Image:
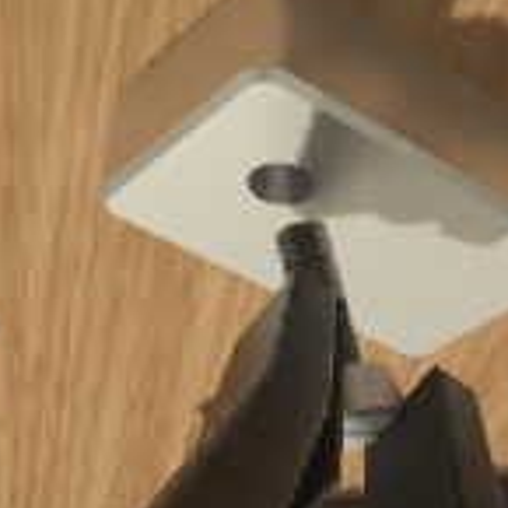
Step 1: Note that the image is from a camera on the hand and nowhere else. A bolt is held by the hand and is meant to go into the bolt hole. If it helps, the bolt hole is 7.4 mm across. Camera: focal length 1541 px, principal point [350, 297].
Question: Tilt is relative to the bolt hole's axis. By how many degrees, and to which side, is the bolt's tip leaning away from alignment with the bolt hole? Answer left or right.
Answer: 19 degrees, left
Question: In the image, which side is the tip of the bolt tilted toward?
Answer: Left
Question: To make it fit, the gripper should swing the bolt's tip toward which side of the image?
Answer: Right
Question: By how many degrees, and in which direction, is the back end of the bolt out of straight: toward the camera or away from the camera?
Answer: 10°, away from the camera
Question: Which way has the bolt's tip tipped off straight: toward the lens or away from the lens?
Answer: Toward the lens, by 10°.
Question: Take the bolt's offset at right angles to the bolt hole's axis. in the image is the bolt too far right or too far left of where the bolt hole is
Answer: too far right
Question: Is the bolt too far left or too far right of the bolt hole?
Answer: right
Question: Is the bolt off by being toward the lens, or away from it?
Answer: Away from the lens, 4 mm.
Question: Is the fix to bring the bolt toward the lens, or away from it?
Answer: Toward the lens, 4 mm.
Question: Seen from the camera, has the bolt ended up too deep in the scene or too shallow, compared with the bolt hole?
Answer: Too deep
